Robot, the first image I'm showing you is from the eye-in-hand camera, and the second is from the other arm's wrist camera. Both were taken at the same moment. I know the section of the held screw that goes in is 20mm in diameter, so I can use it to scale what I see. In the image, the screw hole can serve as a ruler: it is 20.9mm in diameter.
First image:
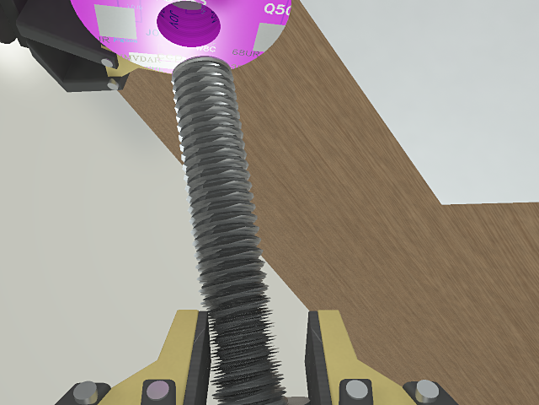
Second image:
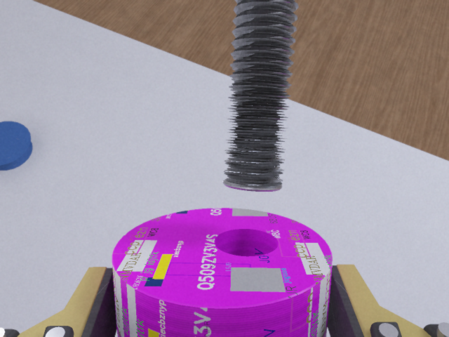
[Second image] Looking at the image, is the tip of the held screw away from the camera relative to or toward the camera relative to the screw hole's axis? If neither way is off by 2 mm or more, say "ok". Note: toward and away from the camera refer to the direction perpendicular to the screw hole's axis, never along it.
away

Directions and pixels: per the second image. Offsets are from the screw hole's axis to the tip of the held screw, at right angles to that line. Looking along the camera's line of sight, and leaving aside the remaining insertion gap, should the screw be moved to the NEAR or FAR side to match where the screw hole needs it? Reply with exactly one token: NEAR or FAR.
NEAR

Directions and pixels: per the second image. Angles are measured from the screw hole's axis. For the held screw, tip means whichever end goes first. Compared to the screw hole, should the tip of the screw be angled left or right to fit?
Right.

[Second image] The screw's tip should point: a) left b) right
b

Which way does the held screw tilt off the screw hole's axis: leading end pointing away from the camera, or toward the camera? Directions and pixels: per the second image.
toward

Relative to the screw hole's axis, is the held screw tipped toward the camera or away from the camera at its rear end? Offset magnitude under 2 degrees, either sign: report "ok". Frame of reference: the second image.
away
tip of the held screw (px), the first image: (201, 73)
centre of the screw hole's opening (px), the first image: (189, 25)
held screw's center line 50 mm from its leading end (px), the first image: (223, 220)
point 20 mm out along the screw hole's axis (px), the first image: (188, 75)
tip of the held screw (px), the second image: (252, 186)
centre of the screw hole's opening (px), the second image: (246, 241)
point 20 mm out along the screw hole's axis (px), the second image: (247, 182)
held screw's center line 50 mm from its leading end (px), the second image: (264, 27)
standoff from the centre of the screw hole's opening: 17.4 mm
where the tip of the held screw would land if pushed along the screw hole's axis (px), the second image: (251, 236)
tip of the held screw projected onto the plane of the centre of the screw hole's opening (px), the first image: (201, 30)

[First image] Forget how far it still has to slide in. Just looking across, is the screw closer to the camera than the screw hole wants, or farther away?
farther away
